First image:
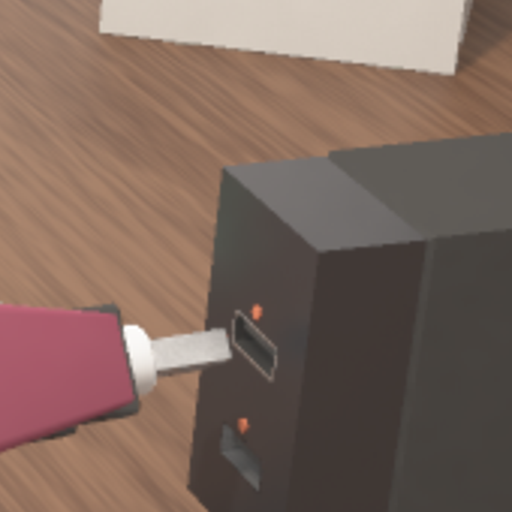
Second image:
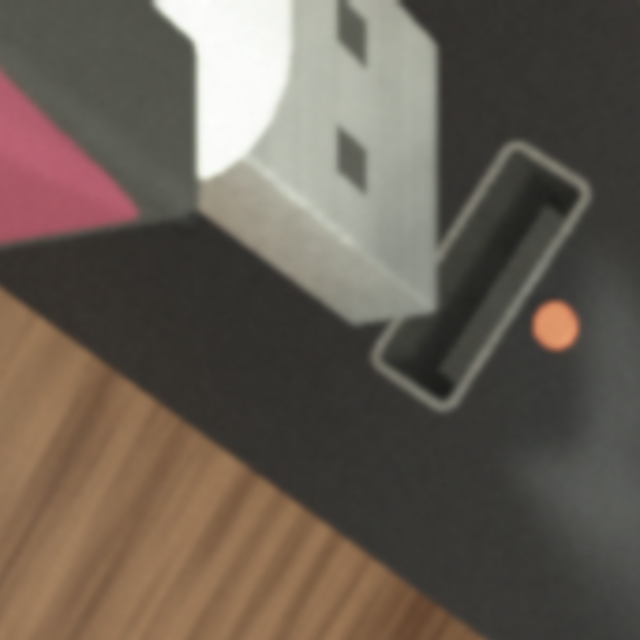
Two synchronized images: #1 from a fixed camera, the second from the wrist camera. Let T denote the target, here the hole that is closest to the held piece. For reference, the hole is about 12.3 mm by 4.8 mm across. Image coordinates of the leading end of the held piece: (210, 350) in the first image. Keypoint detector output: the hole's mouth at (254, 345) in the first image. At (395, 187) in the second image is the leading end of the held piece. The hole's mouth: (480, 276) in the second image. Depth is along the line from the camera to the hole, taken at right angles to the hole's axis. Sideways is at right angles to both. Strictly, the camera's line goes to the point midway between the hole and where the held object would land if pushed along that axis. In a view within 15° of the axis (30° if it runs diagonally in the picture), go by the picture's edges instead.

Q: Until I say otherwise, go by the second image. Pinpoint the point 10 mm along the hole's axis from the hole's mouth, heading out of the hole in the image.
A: (348, 137)

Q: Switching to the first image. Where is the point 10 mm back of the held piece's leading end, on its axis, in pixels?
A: (145, 360)

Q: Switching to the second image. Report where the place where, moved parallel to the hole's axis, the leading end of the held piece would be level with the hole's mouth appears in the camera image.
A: (480, 276)

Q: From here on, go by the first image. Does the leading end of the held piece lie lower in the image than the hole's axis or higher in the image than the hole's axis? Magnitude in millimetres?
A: 0 mm

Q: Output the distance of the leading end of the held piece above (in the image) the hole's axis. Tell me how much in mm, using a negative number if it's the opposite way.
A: 0

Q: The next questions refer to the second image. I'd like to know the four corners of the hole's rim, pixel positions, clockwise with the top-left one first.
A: (514, 145), (586, 192), (445, 407), (376, 358)

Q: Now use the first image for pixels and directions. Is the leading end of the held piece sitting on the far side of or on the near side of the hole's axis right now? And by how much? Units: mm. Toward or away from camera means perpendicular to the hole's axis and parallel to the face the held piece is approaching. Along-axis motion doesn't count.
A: 0 mm

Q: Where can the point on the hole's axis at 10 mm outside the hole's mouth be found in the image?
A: (188, 352)

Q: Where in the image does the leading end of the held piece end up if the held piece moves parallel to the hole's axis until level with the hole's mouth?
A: (254, 345)

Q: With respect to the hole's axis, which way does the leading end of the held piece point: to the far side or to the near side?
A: Far side

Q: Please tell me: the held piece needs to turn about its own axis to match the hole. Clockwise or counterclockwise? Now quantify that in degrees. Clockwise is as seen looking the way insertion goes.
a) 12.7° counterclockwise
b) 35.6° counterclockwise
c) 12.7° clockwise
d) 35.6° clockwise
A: d

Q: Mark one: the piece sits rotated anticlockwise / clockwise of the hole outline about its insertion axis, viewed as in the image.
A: anticlockwise

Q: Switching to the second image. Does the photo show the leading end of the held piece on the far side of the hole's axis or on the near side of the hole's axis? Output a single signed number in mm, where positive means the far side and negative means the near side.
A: 0

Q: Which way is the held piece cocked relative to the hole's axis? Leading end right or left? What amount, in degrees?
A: Right, 4.0°
